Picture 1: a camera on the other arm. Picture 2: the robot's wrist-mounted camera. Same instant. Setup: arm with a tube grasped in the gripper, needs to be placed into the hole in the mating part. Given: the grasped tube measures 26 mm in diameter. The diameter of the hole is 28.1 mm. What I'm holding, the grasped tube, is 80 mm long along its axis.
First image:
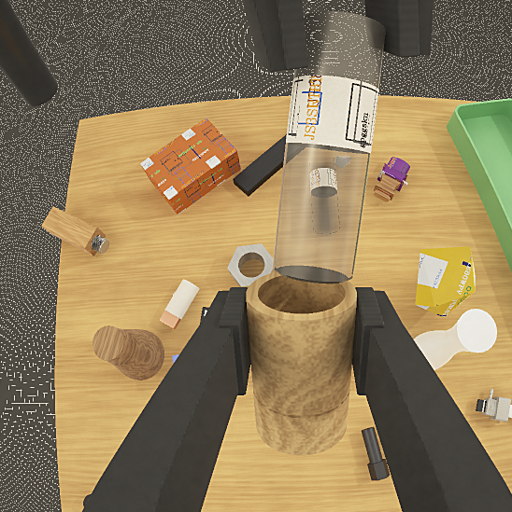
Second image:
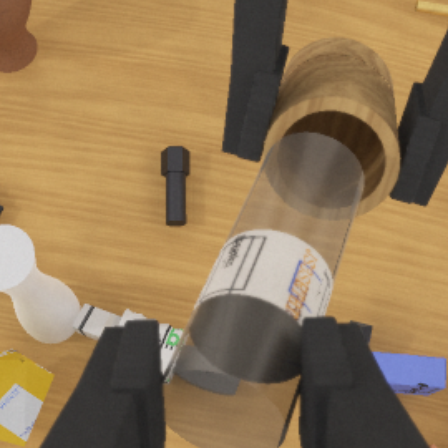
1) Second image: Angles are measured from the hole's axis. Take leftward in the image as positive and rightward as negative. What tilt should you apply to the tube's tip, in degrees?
8.4°
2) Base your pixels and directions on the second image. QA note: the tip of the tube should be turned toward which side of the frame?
Left
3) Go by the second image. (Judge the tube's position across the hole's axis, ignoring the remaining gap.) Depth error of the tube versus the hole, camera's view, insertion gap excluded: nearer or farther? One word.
farther
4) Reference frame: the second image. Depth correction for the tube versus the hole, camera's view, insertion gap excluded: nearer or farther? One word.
nearer
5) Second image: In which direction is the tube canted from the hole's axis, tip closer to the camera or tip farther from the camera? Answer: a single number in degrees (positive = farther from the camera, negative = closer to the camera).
-11.0
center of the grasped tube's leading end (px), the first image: (312, 273)
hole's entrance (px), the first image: (301, 291)
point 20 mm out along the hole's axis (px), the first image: (301, 233)
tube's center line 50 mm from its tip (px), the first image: (332, 117)
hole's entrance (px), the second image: (331, 160)
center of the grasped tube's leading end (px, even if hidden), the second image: (314, 173)
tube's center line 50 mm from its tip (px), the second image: (262, 306)
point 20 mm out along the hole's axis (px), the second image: (328, 194)
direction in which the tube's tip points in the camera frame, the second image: [0.30, -0.78, 0.55]
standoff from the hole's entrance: 0.0053 m
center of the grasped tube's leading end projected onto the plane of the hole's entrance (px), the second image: (315, 164)
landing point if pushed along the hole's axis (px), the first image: (312, 288)
